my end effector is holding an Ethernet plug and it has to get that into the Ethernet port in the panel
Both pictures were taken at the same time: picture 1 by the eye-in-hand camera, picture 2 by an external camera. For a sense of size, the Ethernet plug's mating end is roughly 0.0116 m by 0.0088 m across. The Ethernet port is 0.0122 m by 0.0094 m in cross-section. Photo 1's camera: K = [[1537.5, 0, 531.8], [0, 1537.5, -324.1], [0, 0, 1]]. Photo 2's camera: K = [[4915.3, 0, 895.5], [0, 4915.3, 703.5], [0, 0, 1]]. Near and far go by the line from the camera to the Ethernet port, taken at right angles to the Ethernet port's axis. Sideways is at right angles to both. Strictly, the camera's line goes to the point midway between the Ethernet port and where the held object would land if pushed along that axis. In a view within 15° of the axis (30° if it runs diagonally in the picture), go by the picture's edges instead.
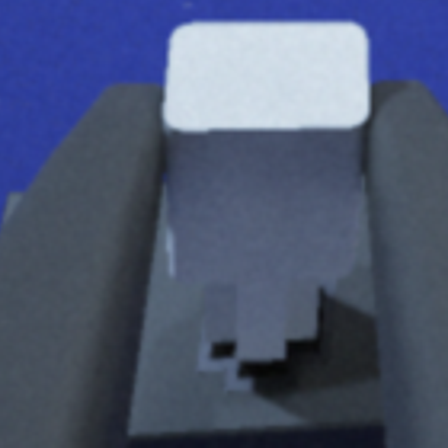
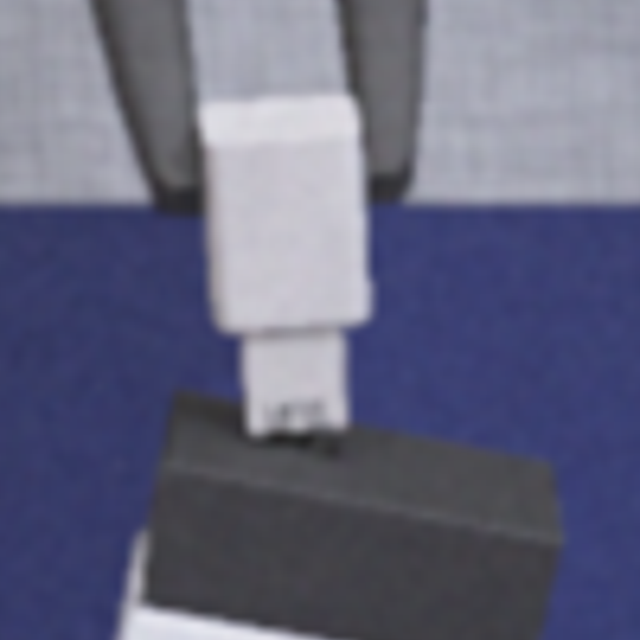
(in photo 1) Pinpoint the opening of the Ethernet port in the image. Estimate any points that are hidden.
(267, 323)
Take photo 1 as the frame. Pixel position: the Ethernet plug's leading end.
(261, 312)
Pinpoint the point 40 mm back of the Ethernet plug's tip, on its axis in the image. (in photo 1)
(268, 74)
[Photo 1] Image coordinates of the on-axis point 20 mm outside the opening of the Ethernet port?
(219, 243)
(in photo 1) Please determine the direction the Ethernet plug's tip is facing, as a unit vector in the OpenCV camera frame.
[-0.12, 0.80, 0.59]
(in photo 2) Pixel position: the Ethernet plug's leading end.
(296, 417)
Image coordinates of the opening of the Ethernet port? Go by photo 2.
(291, 438)
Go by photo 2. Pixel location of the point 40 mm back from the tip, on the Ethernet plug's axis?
(279, 120)
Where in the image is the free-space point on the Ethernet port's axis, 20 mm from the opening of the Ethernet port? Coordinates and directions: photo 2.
(323, 287)
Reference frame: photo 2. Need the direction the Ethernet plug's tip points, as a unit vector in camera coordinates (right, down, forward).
[-0.01, 0.86, 0.51]
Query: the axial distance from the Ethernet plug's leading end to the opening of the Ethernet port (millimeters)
2.8 mm
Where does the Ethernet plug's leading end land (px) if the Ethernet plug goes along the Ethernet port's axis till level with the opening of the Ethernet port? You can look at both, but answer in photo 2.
(291, 438)
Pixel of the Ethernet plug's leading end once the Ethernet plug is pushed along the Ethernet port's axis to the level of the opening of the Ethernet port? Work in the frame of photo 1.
(267, 322)
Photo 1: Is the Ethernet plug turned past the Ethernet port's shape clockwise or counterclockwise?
counterclockwise
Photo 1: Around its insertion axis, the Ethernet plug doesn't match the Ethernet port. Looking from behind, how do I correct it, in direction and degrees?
Clockwise by 6°
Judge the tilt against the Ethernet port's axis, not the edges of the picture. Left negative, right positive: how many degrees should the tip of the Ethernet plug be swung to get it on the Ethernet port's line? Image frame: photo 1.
16°
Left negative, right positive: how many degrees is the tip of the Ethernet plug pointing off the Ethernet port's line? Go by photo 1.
-16°
